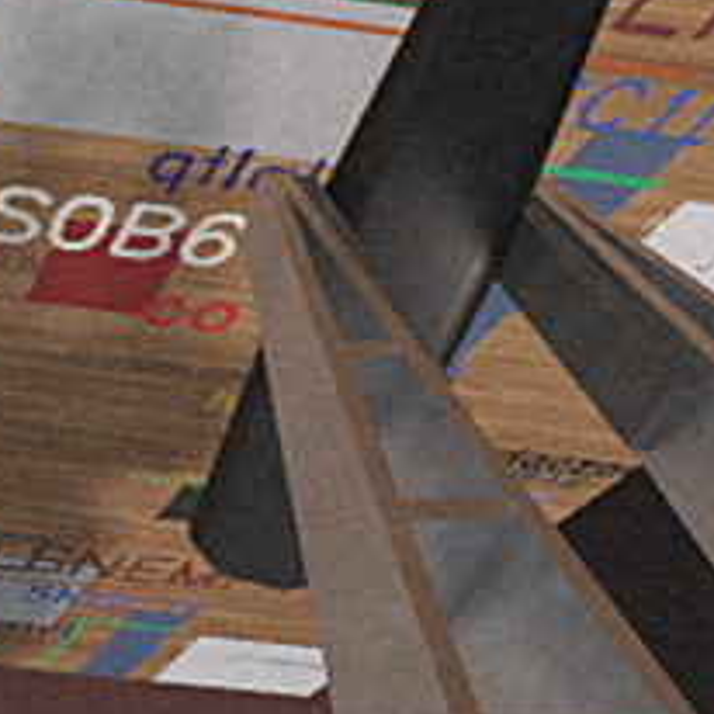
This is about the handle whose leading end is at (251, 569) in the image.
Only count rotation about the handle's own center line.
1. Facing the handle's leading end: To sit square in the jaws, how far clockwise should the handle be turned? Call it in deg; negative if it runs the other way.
18
